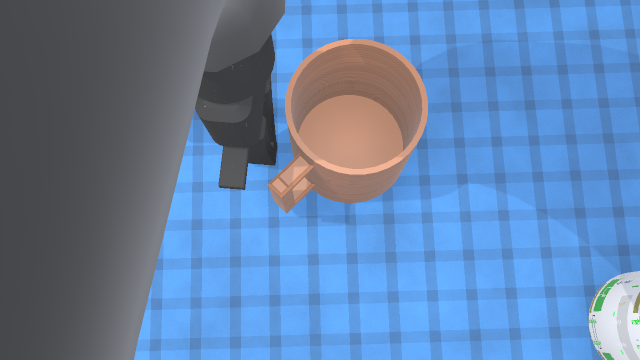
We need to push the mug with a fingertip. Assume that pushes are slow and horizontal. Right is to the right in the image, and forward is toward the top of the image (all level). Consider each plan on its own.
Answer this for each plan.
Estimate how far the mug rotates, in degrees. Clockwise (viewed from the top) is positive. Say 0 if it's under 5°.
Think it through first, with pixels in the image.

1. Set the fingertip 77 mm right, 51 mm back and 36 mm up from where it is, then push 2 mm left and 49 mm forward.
Center of mass: (346, 137)
Path: (372, 214) to (367, 142)
Looking along the push, its line passes 14 mm right of the center of mass.
Pushing on the right turns it counterclockwise.
Answer: -11

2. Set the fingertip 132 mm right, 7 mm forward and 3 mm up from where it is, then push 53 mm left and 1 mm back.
Center of mass: (346, 137)
Path: (443, 143) to (370, 145)
The line of the push goes through the center of mass.
That leaves almost no lever to turn it.
Answer: 0

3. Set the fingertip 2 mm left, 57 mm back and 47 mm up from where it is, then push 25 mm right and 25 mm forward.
Center of mass: (346, 137)
Path: (248, 222) to (288, 183)
Looking along the push, its line passes 1 mm left of the center of mass.
That leaves almost no lever to turn it.
Answer: 0
